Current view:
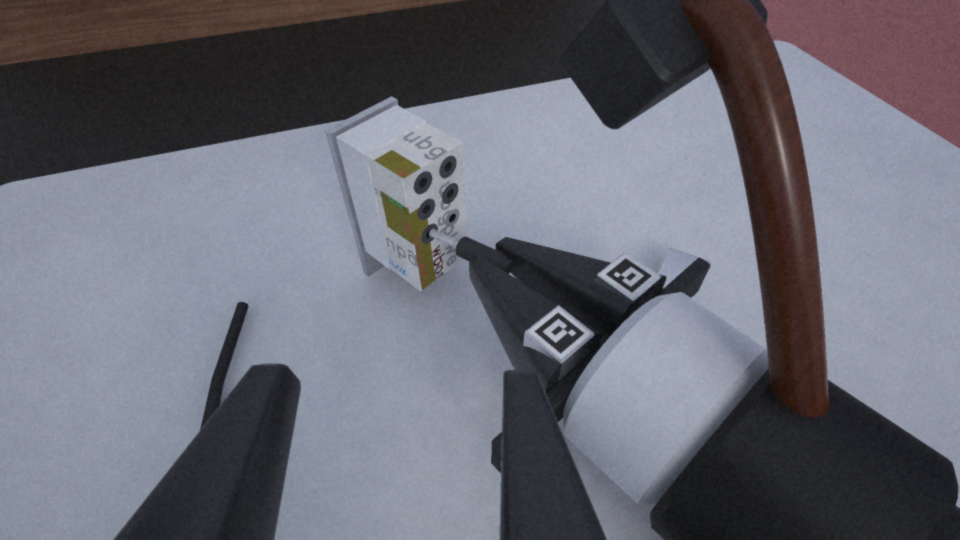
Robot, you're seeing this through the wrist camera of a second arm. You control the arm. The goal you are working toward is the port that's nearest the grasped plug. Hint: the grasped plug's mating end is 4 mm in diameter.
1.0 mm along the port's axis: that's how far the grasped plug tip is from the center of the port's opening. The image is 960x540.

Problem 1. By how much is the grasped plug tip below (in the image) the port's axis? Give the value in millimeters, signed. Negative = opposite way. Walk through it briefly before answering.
Tip at (431, 232), port at (429, 233)
Gap along the axis ≈ 1.0 mm
Pushed straight in, it lands at (429, 231)
Its miss has a component of 2.0 px toward the top of the picture
Scale that way ≈ 2.17 px/mm
Offset = 2.0 / 2.17 = 0.9 mm
=> -0.9
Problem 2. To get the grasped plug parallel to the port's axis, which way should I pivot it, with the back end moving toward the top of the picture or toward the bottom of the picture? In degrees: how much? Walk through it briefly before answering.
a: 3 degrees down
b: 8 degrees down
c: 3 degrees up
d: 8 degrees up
Tip at (431, 232)
30 mm back along its center line: (483, 256)
If it were straight, that would be at (478, 264)
The difference has a component of 9.5 px toward the top of the picture
At about 2.31 px/mm, that's 9.5 / 2.31 = 4.1 mm
Its back end leans asin(4.1 / 30) = 8° that way, so its tip points toward the bottom of the picture
=> b
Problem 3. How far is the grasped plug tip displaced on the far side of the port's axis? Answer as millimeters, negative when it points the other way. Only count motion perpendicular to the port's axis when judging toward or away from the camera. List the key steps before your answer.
Tip at (431, 232), port at (429, 233)
Gap along the axis ≈ 1.0 mm
Pushed straight in, it lands at (429, 231)
Its miss has a component of 1.5 px nearer to the camera
Scale that way ≈ 1.26 px/mm
Offset = 1.5 / 1.26 = 1.2 mm
=> -1.2
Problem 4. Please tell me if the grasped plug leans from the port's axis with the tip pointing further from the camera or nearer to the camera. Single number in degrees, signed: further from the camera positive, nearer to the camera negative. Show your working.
If it were straight, the grasped plug would be seen about 55° from end-on
It's seen about 57° from end-on
Its back end leans 57 - 55 = 2° further from the camera, so its tip points nearer to the camera
=> -2
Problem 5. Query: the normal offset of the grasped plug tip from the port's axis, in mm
1.5
